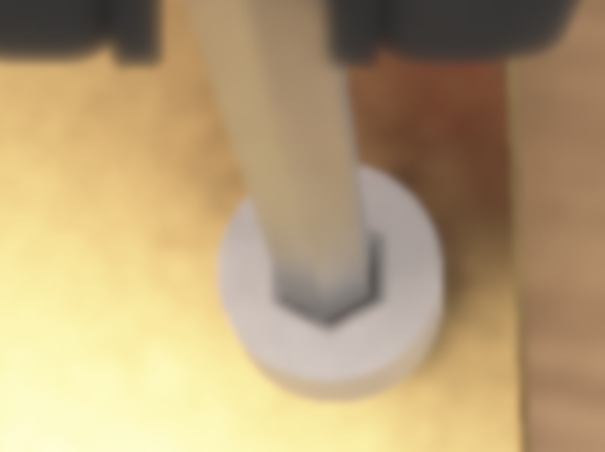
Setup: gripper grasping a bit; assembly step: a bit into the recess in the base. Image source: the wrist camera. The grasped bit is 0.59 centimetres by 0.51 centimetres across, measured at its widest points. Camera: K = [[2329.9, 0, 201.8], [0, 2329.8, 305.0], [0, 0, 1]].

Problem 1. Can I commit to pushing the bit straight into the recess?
Yes. It's lined up and straight, so push it straight in.
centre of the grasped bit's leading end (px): (326, 272)
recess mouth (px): (328, 269)
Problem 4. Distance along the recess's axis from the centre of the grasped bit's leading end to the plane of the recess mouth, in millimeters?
Can't tell exactly from nearly end-on: about 0 to 9 mm. A side view would settle it.
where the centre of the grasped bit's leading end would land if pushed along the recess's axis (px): (326, 273)
